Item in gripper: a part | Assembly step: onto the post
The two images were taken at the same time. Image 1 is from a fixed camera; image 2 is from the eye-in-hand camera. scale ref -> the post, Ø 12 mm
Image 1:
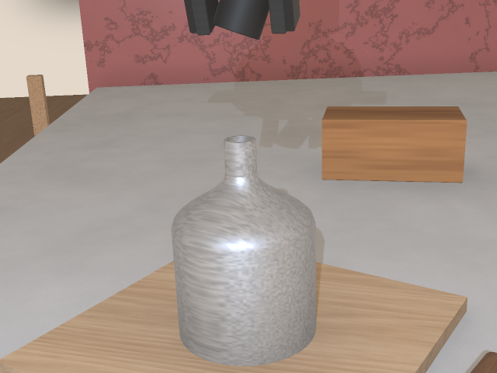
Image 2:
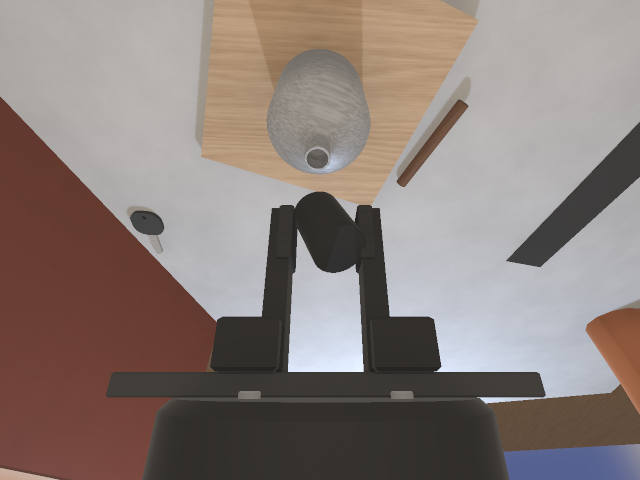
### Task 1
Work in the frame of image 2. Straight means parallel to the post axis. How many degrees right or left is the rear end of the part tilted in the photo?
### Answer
18.4° right.
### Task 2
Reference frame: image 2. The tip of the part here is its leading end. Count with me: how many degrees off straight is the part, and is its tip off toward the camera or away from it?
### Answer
10.0 degrees, away from the camera.
